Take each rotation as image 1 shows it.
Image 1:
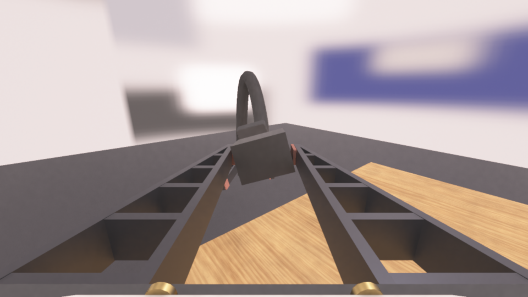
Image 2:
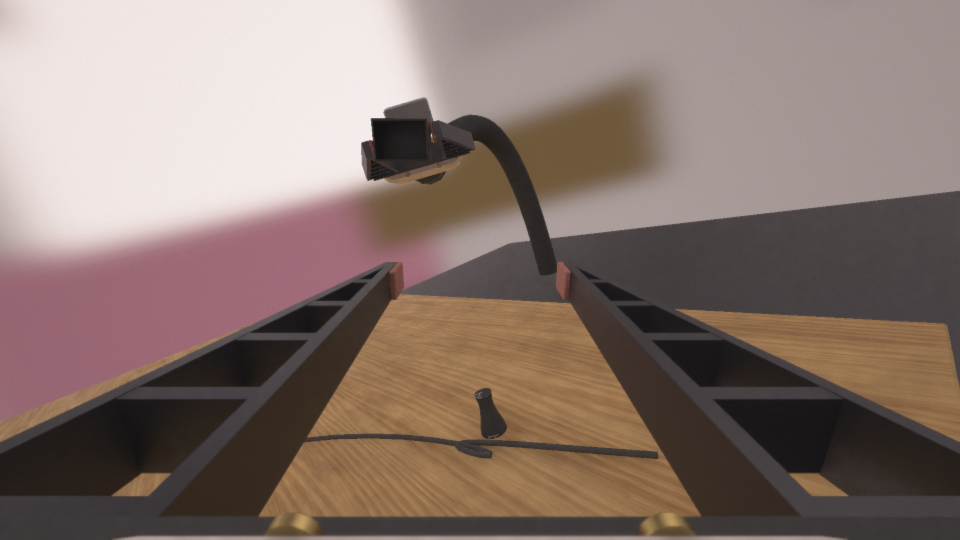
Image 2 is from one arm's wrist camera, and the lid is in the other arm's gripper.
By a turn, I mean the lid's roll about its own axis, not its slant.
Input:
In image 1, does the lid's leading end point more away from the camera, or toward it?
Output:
away
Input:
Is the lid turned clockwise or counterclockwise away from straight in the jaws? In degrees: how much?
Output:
counterclockwise, 15°
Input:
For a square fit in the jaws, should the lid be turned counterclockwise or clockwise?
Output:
clockwise
